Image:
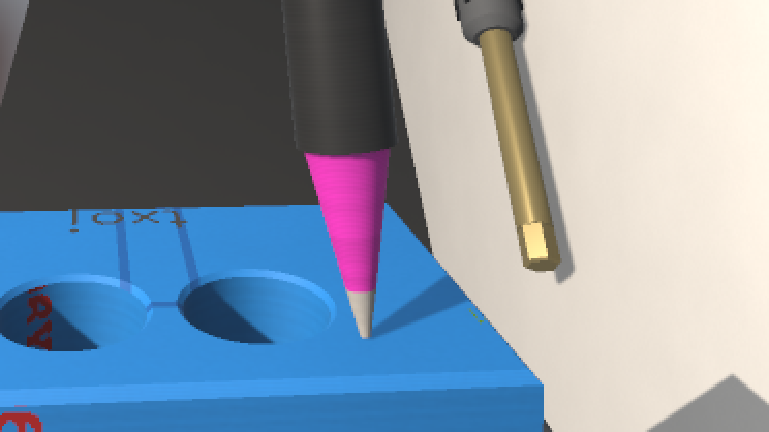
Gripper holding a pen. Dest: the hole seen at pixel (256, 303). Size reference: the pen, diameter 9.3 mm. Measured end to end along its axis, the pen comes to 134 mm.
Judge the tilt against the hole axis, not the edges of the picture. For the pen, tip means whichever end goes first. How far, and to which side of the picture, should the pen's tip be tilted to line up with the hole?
6° to the left
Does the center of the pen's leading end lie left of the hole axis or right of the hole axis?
Right
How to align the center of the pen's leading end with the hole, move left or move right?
Left
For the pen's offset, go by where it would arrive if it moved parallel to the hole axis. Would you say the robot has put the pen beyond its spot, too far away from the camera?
No
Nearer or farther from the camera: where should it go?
farther
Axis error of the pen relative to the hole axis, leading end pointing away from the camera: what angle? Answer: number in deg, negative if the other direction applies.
-5
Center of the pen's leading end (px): [365, 335]
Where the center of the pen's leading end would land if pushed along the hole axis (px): [365, 338]
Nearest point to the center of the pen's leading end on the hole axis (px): [256, 301]
